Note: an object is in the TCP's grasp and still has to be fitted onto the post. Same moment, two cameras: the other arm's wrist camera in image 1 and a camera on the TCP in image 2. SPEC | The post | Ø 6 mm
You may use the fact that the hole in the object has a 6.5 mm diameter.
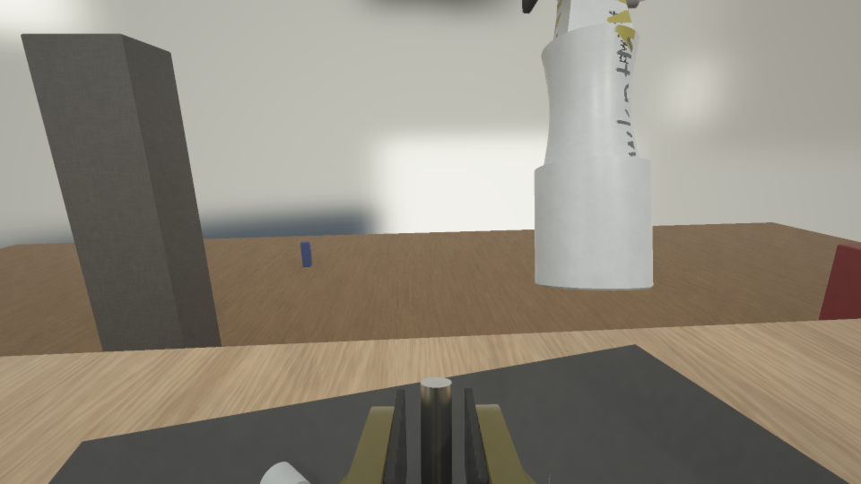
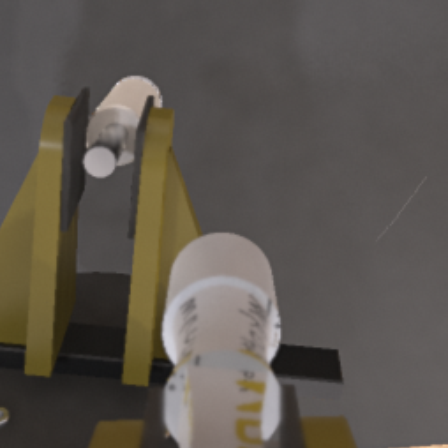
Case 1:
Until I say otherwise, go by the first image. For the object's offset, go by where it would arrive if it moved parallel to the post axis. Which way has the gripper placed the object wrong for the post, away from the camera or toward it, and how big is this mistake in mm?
Toward the camera, 8.2 mm.
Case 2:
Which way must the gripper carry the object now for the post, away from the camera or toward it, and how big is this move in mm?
Away from the camera, 8.2 mm.
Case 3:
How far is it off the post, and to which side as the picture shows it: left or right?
26.8 mm to the right
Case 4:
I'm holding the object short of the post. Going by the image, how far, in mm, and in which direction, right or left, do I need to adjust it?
26.8 mm, left
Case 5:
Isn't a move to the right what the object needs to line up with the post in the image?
No
